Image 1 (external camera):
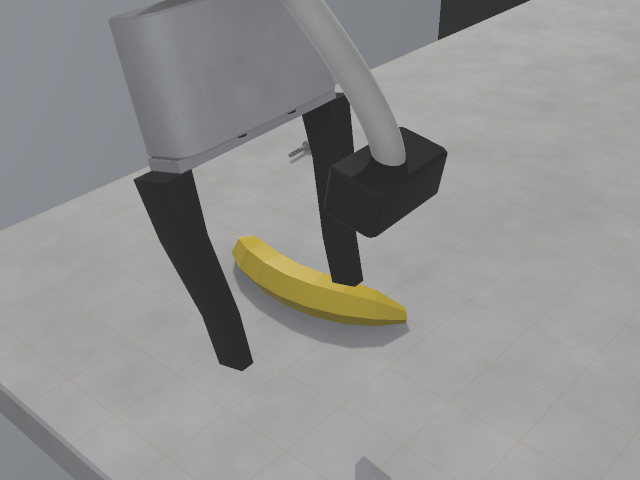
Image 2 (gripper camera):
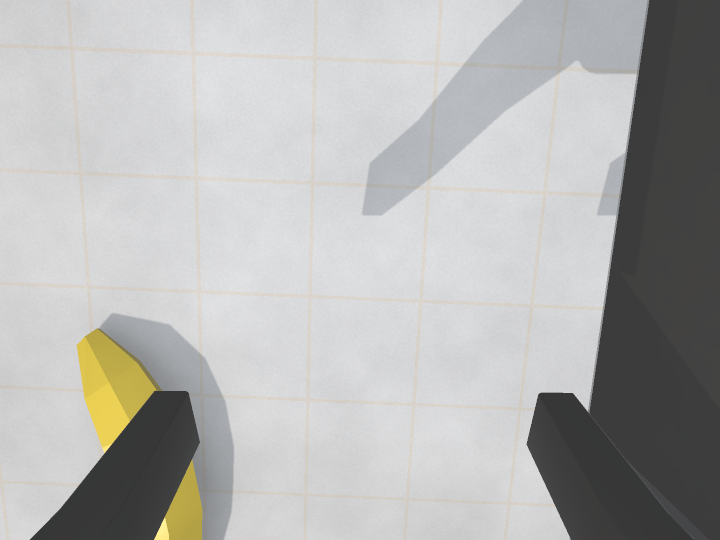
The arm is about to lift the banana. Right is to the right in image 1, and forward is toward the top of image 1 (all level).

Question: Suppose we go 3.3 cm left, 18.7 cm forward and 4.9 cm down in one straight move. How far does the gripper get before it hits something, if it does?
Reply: All the way
